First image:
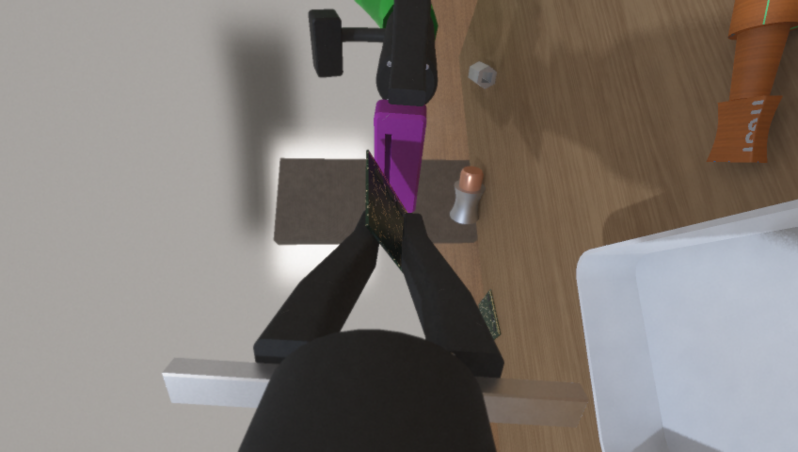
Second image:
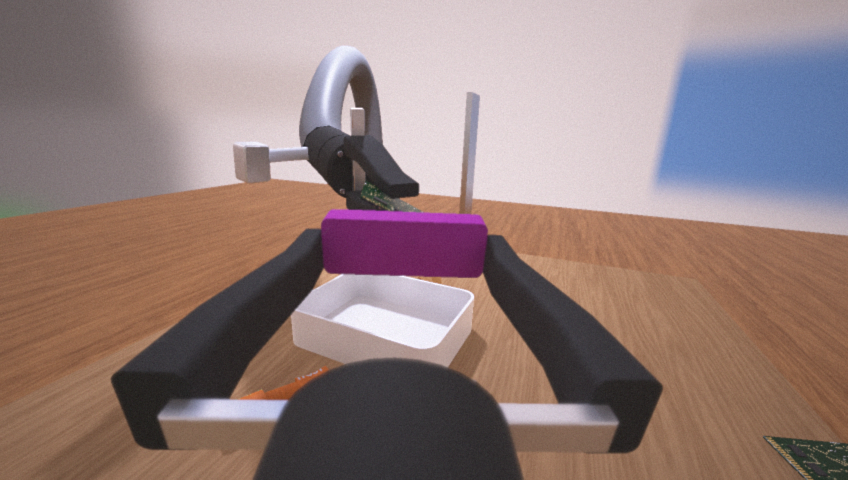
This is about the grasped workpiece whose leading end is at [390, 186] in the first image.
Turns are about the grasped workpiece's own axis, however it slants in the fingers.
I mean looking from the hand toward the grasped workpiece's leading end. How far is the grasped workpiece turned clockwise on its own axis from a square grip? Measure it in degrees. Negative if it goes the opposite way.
-28
